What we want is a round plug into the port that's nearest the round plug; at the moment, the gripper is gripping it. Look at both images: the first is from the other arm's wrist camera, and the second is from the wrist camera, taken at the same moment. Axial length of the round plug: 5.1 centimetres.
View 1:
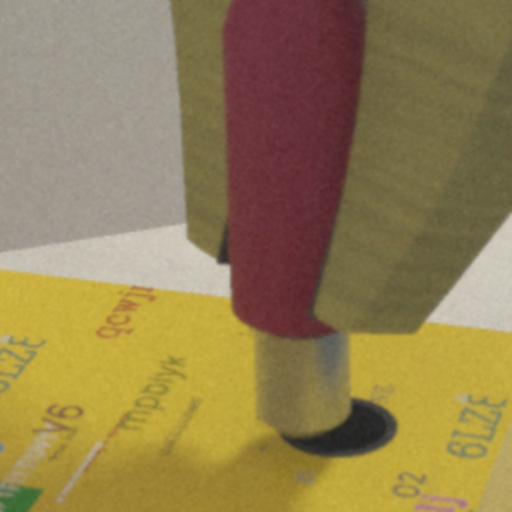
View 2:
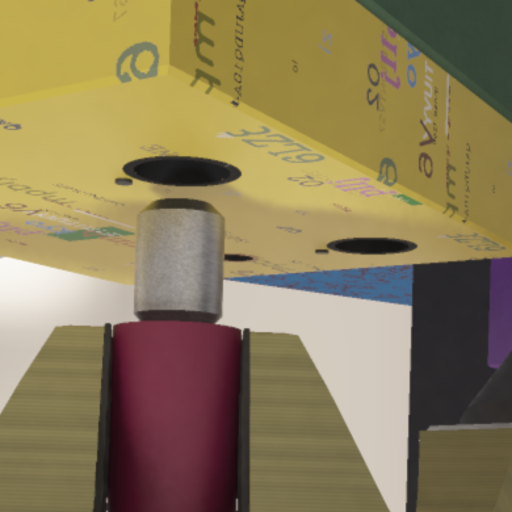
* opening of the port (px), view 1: (338, 426)
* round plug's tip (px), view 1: (303, 420)
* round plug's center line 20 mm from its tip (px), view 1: (301, 251)
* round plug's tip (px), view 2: (181, 205)
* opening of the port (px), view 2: (182, 171)
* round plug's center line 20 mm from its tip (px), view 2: (175, 381)
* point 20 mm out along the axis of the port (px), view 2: (176, 355)
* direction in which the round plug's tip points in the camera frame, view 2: [0.03, -1.00, 0.01]
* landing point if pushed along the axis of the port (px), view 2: (182, 182)
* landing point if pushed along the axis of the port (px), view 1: (303, 441)

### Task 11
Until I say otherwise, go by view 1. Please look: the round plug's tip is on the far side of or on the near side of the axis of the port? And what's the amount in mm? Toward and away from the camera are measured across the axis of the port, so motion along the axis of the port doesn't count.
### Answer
3.0 mm to the near side

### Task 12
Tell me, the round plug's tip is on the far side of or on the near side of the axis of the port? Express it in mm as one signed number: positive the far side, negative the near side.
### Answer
-3.0

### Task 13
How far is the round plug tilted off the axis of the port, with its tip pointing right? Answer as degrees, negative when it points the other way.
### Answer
0.0

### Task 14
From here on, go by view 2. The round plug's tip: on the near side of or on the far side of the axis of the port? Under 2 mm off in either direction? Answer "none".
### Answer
far side
